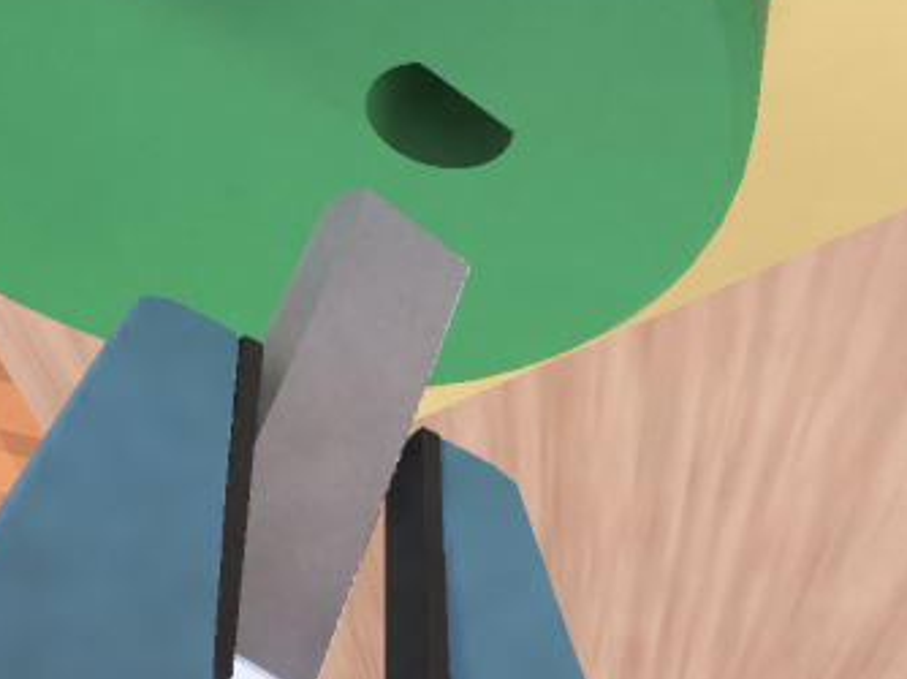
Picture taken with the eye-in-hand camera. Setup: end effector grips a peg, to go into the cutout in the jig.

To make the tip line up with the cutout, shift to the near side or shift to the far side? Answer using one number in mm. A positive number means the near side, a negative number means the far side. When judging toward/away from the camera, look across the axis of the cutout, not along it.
-0.5
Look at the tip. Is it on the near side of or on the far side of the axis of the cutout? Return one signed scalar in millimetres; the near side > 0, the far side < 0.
0.5
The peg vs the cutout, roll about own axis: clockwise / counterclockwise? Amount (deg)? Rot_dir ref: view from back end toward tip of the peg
2° counterclockwise
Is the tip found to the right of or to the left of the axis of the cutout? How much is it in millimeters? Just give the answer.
0.5 mm left
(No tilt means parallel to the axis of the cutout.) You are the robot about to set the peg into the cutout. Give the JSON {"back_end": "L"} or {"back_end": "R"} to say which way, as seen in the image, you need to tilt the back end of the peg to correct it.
{"back_end": "R"}
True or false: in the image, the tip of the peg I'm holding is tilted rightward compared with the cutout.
True
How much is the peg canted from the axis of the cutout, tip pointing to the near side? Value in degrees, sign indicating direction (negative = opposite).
-3
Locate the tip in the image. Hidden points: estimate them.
(395, 242)
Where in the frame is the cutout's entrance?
(439, 117)
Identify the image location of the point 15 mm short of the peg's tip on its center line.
(320, 420)
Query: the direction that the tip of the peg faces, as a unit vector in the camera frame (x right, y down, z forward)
[0.32, -0.75, 0.57]
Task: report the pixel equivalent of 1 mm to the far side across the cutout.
9.2
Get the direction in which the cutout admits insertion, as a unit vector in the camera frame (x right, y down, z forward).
[0.24, -0.81, 0.54]
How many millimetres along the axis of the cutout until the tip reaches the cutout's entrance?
12.2 mm
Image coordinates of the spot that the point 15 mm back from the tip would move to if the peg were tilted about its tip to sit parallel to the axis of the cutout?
(339, 433)
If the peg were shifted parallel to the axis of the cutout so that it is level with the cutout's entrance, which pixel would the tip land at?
(433, 111)
